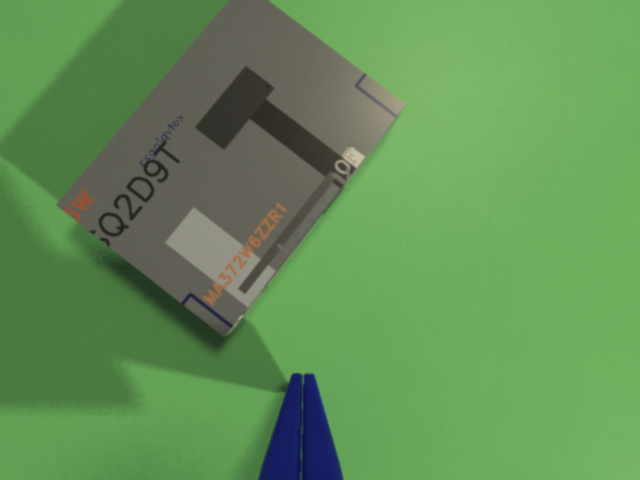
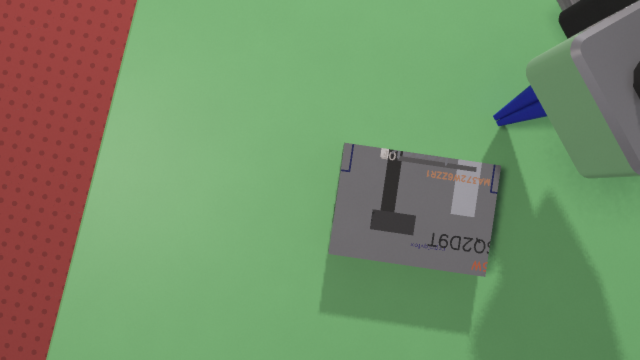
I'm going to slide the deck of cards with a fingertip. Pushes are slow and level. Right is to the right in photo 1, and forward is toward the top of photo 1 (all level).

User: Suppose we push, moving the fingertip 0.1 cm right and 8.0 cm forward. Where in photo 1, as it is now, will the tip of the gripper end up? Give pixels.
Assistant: [307, 133]

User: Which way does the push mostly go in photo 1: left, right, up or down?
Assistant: up

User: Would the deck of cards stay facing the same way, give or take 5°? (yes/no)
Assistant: no
